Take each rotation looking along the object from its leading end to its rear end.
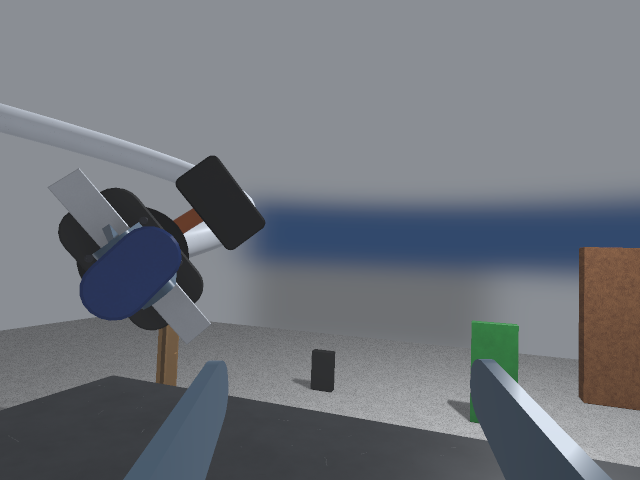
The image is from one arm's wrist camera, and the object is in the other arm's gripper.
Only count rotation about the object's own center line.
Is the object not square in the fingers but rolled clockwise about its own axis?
No

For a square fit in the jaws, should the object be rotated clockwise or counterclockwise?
Clockwise
